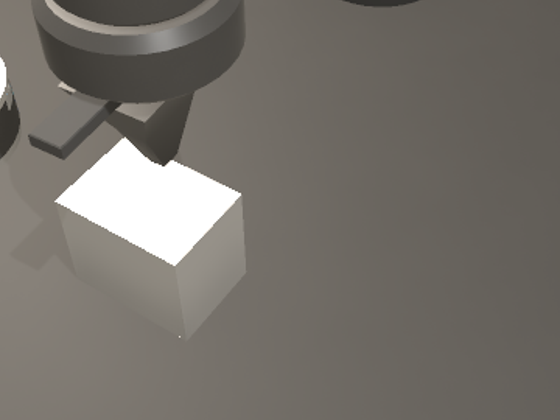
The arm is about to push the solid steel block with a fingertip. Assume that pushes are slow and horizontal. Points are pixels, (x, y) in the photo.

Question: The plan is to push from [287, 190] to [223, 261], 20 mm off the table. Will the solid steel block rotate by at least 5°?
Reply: Yes
